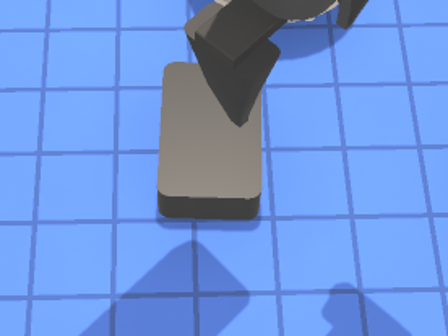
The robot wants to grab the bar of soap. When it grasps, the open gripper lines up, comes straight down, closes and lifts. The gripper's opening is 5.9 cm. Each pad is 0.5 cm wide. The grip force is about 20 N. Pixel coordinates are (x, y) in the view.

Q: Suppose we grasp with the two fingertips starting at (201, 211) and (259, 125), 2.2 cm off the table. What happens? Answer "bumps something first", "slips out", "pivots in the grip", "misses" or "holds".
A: bumps something first
